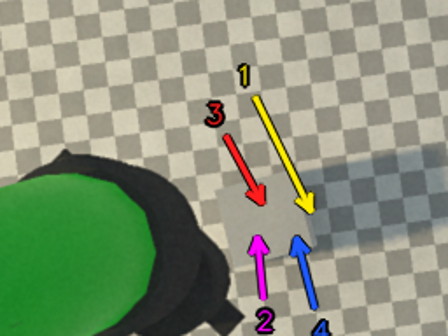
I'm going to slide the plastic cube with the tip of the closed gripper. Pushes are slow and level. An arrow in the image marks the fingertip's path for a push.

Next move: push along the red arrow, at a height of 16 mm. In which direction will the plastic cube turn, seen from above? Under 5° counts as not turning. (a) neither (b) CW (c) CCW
a
